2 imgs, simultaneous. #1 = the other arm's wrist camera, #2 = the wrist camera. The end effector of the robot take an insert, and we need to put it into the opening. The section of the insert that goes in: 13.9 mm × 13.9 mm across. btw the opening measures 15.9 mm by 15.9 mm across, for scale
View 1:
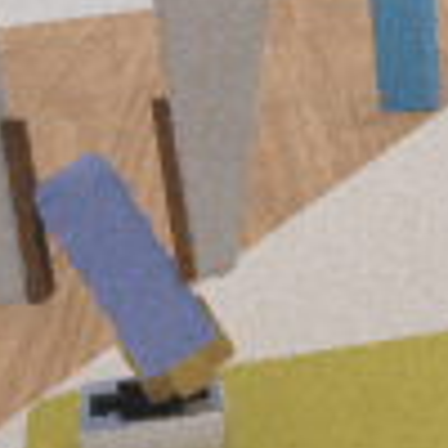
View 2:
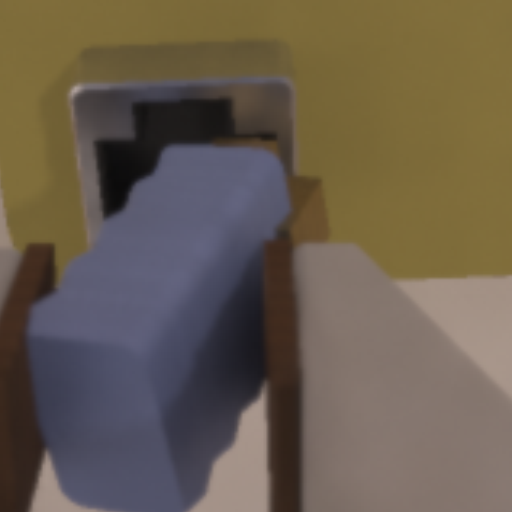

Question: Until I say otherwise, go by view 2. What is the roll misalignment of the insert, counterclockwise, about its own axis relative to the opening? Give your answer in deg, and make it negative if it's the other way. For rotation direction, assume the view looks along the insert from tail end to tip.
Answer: 8

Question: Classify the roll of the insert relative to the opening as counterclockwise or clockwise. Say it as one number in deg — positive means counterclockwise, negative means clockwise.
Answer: 8

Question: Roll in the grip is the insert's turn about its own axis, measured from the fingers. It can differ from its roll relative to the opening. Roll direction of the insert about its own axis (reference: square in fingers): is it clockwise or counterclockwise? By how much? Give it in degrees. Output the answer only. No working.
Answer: counterclockwise, 10 deg

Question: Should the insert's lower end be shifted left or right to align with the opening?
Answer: left

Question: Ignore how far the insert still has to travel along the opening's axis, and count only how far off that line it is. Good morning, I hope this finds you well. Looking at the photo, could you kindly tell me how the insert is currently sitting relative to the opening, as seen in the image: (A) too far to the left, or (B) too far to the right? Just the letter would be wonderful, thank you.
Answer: B

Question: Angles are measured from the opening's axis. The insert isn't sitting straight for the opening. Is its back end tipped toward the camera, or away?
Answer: Away

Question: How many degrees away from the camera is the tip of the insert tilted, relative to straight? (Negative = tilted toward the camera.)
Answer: -3°

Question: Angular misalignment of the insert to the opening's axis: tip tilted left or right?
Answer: right

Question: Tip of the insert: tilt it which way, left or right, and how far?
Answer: 22° to the left
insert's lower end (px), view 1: [193, 374]
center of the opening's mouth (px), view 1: [149, 396]
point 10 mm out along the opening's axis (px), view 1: [138, 331]
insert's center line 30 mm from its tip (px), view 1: [80, 197]
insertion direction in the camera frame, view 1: [0.11, 0.91, 0.41]
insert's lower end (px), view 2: [259, 199]
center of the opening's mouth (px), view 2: [188, 178]
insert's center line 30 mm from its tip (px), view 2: [118, 405]
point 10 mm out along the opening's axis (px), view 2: [184, 237]
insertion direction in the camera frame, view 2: [-0.01, -0.51, 0.86]
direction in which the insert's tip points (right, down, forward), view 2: [0.36, -0.50, 0.79]
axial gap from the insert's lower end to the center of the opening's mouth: 2.7 mm
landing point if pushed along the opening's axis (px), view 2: [259, 184]
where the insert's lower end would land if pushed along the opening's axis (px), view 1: [196, 391]
